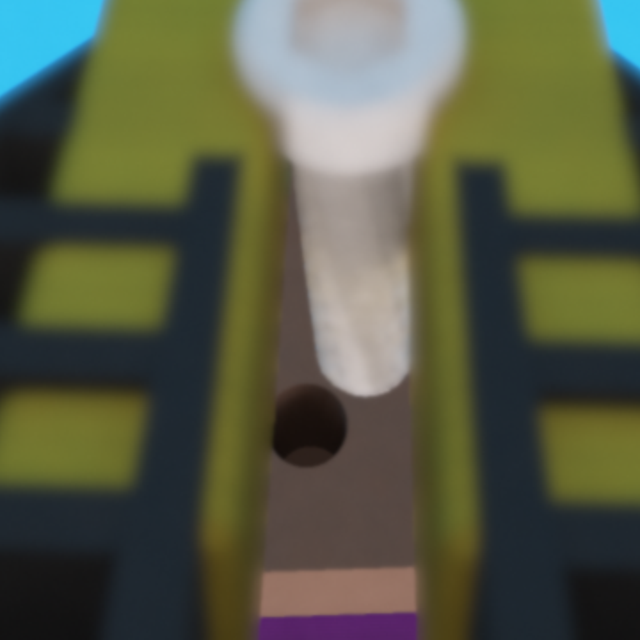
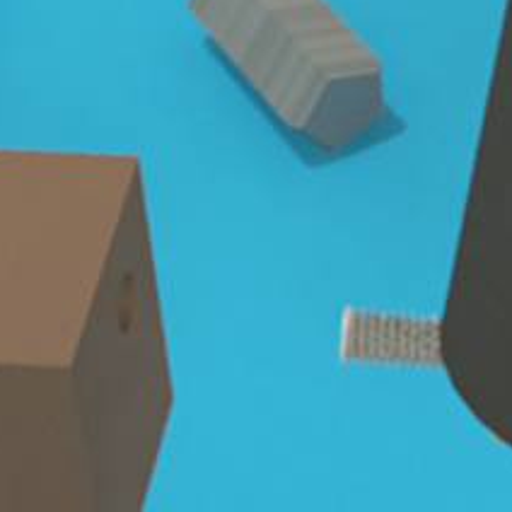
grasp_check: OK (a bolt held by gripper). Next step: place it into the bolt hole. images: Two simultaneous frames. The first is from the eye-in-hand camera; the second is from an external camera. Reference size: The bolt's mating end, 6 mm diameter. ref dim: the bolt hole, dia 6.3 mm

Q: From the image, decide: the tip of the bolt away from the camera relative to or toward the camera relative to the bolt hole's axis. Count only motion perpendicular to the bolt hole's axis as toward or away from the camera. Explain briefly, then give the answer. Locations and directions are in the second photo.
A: The second photo: leading end at (343, 334), bolt hole at (126, 302)
The first photo: leading end at (365, 350), bolt hole at (306, 424)
Let g be the gap along the axis, d the offset away from the second photo's camera, and s the offset downward in the second photo
s ≈ 2.0 mm
In the second photo it looks 22.1 mm out along the axis: 0.97 g + 0.23 d = 22.1
In the first photo it looks 4.1 mm out along the axis: 0.23 g + 0.73 d + 0.64 s = 4.1
Solving: g = 23.6 mm, d = -3.6 mm
=> toward
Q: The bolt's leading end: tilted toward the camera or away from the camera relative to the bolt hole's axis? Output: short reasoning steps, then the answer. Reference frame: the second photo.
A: If it were straight, the bolt would be seen about 81° from end-on
It's seen about 86° from end-on
Its back end leans 86 - 81 = 5° away from the camera, so its leading end points toward the camera
=> toward
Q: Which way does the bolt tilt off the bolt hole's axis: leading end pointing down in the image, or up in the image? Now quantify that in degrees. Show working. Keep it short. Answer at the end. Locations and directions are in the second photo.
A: Leading end at (343, 334)
10 mm back along its center line: (441, 343)
If it were straight, that would be at (440, 339)
The difference has a component of 3.6 px down in the image
At about 10.01 px/mm, that's 3.6 / 10.01 = 0.4 mm
Its back end leans asin(0.4 / 10) = 2° that way, so its leading end points up in the image
=> 2° up
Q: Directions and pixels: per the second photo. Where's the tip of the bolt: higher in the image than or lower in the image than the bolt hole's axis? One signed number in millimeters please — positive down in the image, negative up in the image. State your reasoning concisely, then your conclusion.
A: Leading end at (343, 334), bolt hole at (126, 302)
Gap along the axis ≈ 23.6 mm
Pushed straight in, it lands at (116, 321)
Its miss has a component of 20.1 px down in the image
Scale that way ≈ 9.85 px/mm
Offset = 20.1 / 9.85 = 2.0 mm
=> 2.0
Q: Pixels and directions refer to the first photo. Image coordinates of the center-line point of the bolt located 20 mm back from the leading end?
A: (357, 198)
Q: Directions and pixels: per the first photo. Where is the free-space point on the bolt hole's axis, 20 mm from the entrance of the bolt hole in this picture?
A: (301, 349)
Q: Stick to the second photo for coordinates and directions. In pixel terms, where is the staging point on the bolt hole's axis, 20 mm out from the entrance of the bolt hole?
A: (316, 312)
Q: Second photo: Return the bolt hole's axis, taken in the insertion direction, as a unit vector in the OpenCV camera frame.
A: [-1.00, -0.04, 0.09]
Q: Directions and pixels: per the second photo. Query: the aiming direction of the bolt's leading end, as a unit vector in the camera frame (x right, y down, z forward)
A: [-1.00, -0.09, 0.01]
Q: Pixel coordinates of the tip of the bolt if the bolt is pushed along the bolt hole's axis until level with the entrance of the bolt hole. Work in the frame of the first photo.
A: (359, 439)
